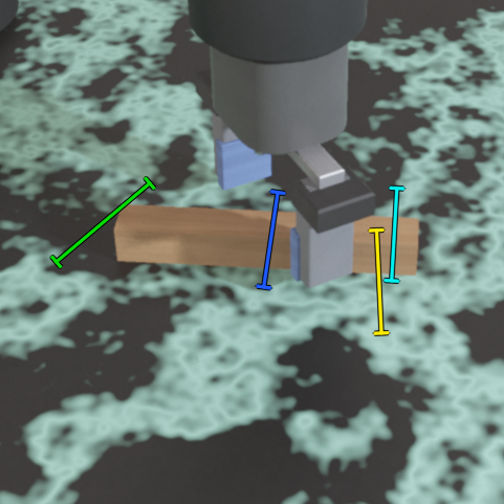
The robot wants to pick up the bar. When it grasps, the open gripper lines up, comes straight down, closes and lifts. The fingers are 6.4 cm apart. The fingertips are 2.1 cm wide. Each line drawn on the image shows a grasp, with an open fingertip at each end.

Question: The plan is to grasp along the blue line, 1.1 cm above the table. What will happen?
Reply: It's held firmly, and lifts cleanly.
